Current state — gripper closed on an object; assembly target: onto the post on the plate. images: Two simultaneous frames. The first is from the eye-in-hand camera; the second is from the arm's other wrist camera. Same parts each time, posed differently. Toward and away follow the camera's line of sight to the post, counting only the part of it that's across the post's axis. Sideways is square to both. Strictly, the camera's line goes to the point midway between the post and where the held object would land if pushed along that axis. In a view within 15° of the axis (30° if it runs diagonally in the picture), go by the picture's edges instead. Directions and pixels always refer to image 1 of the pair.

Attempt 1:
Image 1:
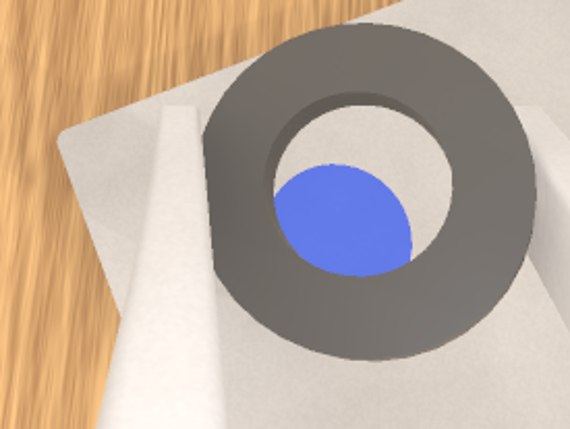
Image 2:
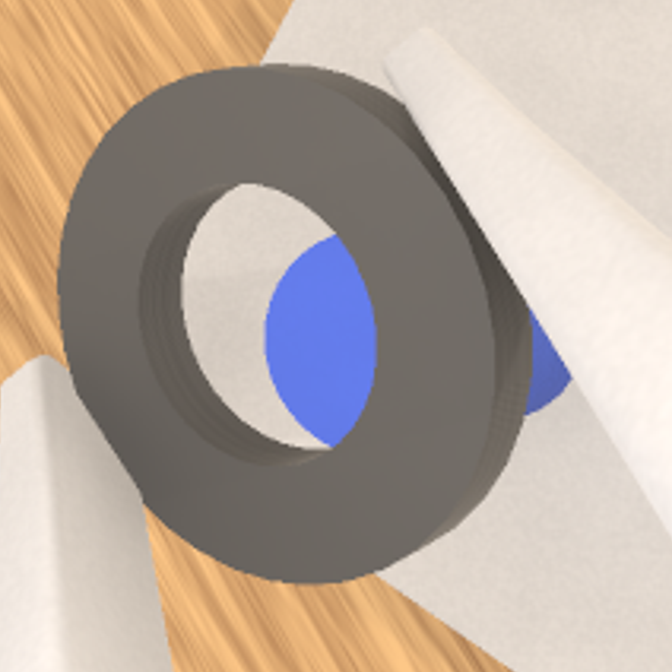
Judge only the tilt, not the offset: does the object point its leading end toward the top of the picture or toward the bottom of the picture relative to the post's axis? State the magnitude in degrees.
down, 3°
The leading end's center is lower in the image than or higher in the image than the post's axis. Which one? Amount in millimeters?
higher, 3.7 mm
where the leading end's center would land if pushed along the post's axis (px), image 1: (336, 211)
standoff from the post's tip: 17.6 mm

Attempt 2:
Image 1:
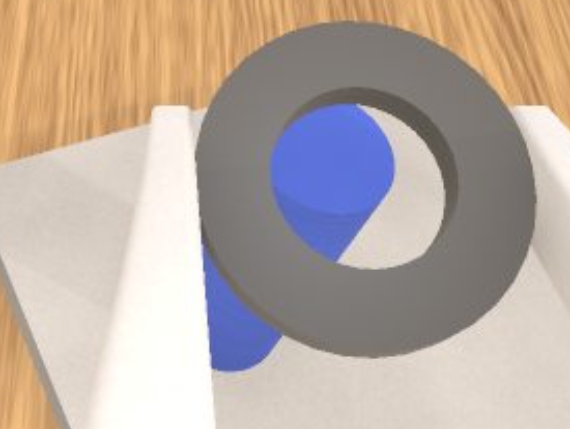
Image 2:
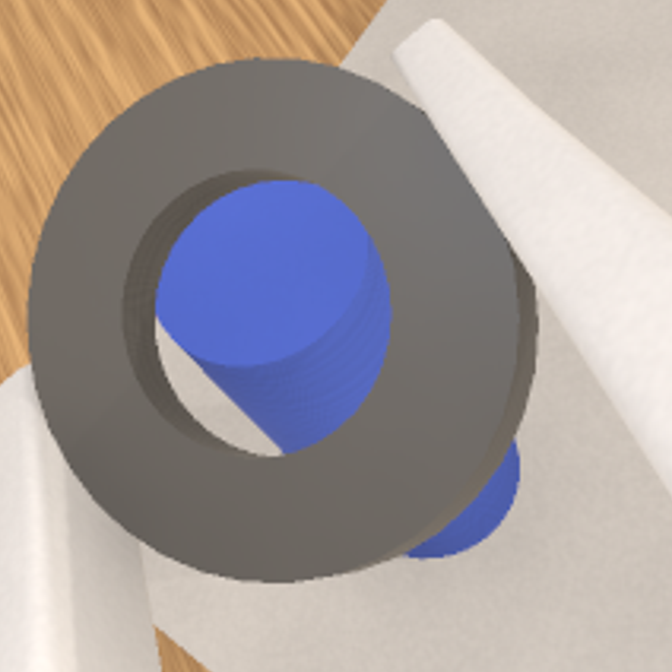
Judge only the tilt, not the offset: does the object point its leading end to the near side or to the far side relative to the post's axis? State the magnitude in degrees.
far side, 21°
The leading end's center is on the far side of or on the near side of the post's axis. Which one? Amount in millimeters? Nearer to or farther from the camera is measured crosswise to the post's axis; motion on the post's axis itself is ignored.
near side, 9.7 mm
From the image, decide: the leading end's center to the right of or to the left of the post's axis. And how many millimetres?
right, 6.2 mm
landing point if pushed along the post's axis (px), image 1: (333, 219)
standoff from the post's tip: 7.9 mm

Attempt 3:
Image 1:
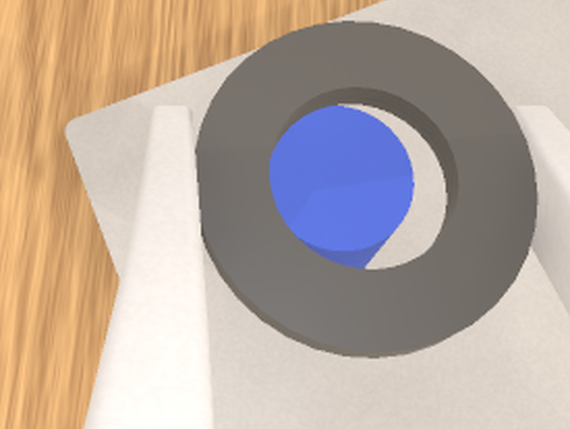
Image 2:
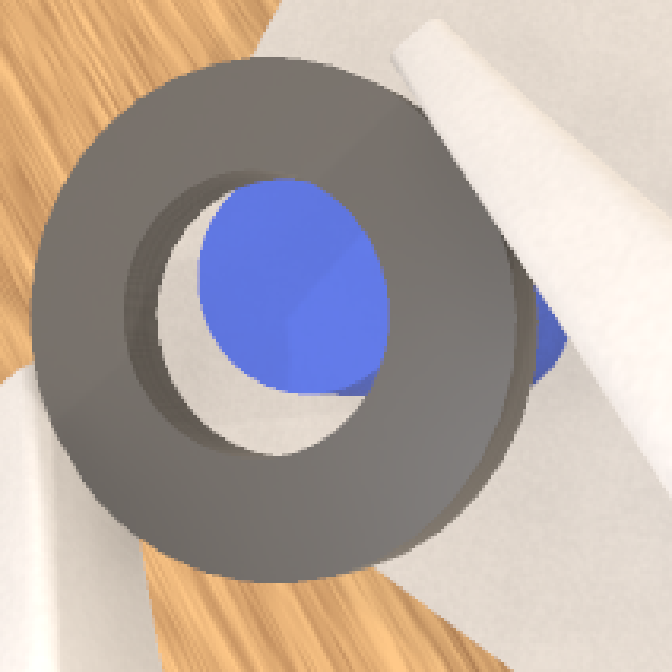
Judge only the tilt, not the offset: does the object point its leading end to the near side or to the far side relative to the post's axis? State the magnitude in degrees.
0°
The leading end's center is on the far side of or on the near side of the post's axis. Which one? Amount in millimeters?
near side, 4.6 mm
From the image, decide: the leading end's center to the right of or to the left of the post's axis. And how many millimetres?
right, 2.8 mm
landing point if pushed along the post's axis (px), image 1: (341, 213)
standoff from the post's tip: 12.8 mm

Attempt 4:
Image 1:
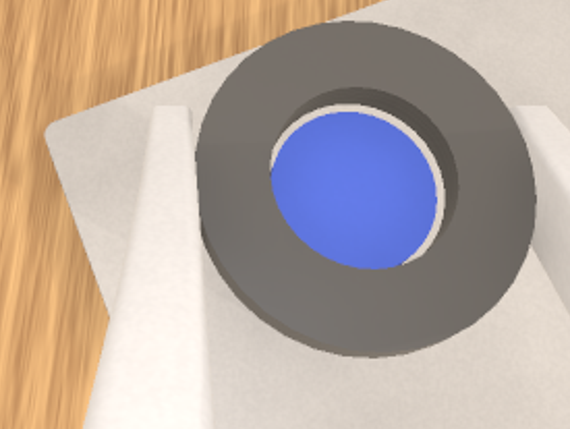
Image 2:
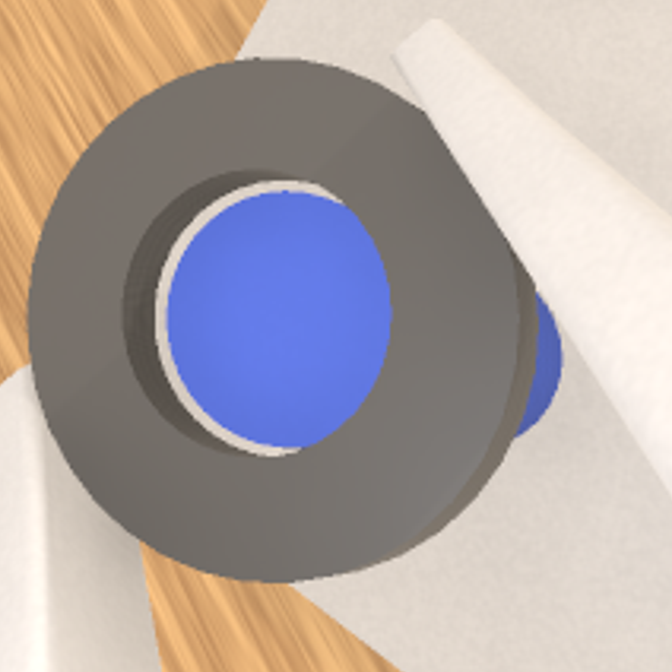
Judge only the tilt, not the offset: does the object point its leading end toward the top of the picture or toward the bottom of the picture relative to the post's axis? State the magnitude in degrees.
0°
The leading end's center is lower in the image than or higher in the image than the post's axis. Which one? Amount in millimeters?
0.0 mm
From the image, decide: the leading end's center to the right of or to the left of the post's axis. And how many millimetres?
0.0 mm
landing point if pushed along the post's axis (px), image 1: (353, 189)
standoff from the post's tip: 0.7 mm

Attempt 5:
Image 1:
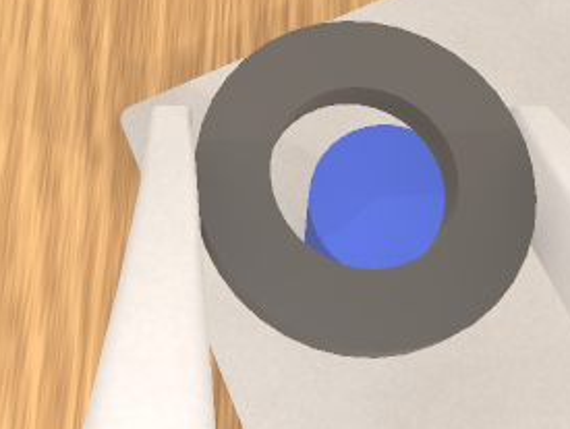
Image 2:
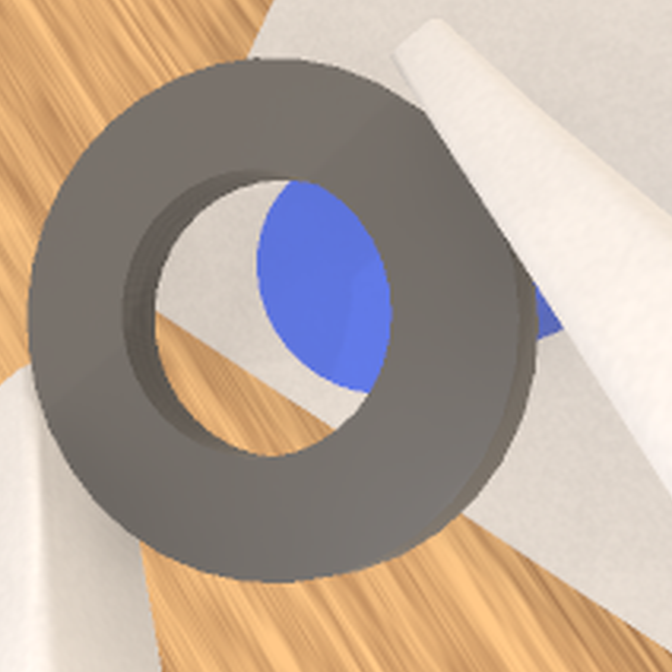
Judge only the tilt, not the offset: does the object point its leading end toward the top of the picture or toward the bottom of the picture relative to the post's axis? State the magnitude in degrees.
down, 6°
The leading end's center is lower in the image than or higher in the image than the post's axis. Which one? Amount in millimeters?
higher, 0.1 mm
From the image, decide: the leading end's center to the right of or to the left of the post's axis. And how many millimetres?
left, 5.0 mm
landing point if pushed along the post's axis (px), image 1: (350, 200)
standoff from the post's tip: 10.5 mm
